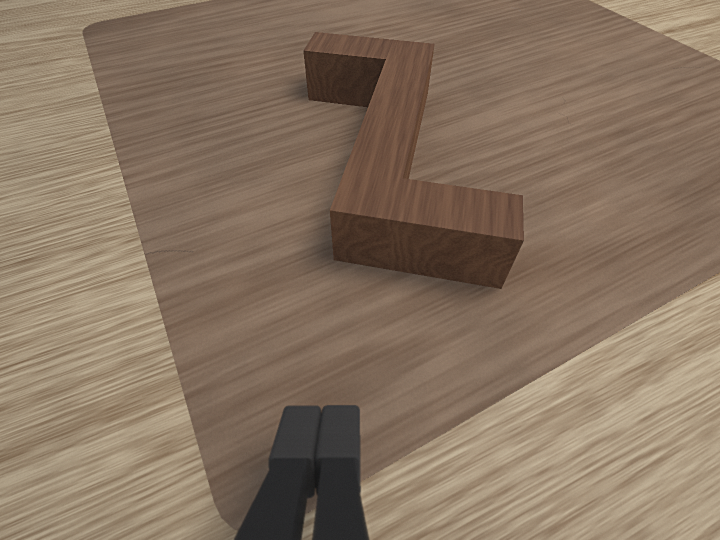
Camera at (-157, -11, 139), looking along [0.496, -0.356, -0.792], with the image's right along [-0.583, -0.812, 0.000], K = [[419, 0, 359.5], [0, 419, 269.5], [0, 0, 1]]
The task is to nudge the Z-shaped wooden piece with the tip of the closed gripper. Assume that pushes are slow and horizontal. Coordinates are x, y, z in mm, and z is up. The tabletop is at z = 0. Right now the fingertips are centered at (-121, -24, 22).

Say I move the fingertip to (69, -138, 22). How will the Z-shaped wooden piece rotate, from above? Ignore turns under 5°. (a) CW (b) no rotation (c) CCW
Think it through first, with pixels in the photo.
The push goes from (322, 423) to (312, 47).
In the photo, it goes mostly up.
The center of mass is at (391, 136). Projected to the push's height, it's at (392, 124).
The push's line passes left of the center of mass.
Pushing up, left of the center of mass, turns it clockwise.
Answer: a
